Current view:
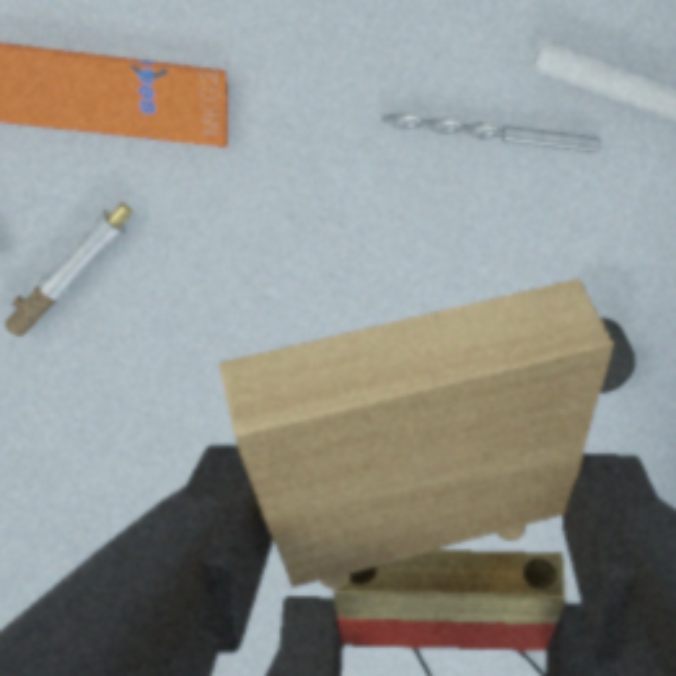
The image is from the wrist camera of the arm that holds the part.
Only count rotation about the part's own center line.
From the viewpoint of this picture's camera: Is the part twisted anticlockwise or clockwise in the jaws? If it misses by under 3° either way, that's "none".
Anticlockwise
